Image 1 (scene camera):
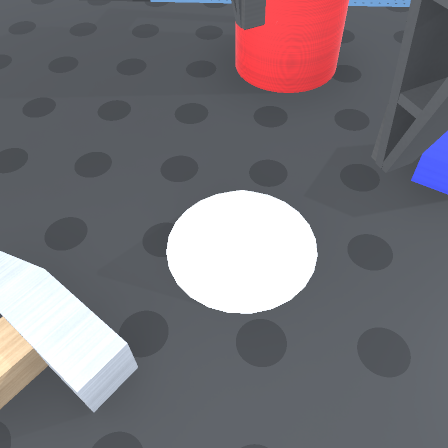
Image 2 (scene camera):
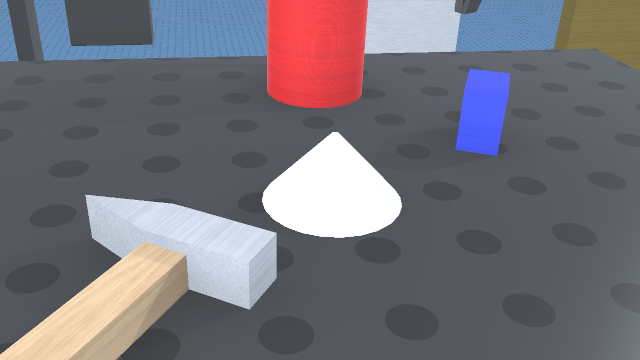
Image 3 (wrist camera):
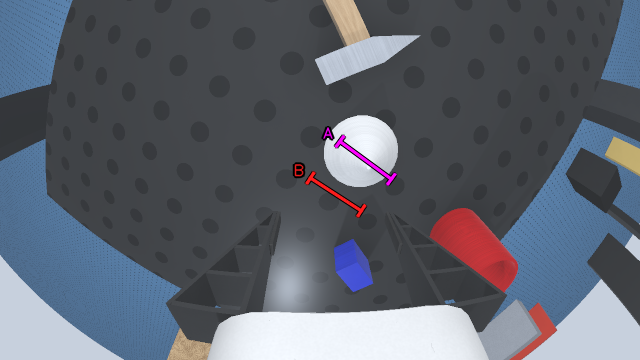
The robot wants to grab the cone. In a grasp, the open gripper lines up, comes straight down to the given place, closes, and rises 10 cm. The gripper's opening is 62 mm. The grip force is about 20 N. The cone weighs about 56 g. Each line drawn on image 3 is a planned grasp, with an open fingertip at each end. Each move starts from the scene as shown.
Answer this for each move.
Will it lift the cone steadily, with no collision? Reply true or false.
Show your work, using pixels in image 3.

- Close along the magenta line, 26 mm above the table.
Open fingertips: [339, 141] and [391, 179]
Way in: clear.
The fingers overlap it by 13 mm from their tips.
They meet a corner or a slope.
That's too steep for friction to hold.
Answer: false

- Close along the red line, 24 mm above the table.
Open fingertips: [310, 178] and [361, 210]
Way in: clear.
Between the pads: nothing. They close 24 mm to the side of it.
Answer: false
